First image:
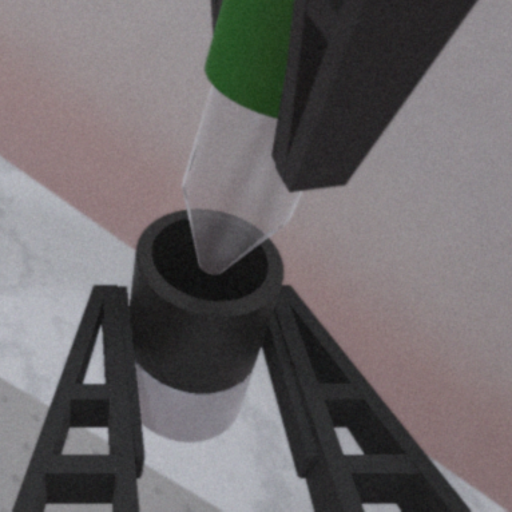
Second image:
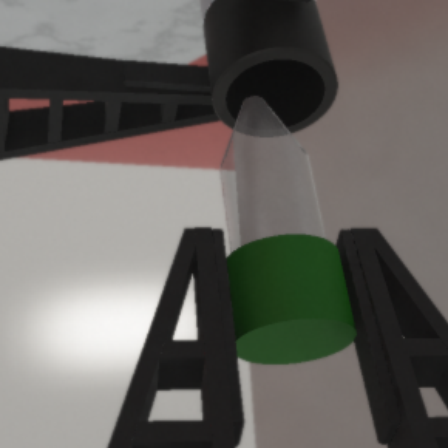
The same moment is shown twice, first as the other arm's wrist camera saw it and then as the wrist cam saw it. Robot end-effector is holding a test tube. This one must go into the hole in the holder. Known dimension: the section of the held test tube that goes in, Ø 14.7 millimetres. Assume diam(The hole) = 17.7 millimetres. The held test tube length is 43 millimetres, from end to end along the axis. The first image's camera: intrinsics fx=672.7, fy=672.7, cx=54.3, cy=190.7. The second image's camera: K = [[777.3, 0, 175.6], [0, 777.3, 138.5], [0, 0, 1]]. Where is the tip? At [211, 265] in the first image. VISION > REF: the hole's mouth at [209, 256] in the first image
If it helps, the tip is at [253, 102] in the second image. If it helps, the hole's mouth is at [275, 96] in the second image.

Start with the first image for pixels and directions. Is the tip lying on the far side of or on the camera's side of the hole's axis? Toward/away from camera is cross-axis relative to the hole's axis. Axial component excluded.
Camera's side
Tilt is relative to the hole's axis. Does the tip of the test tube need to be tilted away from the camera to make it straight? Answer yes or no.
yes
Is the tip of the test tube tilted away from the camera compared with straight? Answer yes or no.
no
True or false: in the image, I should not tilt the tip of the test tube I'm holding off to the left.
True
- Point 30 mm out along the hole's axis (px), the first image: [245, 89]
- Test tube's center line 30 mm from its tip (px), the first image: [277, 85]
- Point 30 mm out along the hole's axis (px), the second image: [303, 235]
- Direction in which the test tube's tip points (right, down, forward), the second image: [-0.08, -0.81, 0.57]
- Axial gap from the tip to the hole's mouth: 3.0 mm
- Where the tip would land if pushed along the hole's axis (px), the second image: [251, 90]
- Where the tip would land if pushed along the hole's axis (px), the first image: [208, 279]
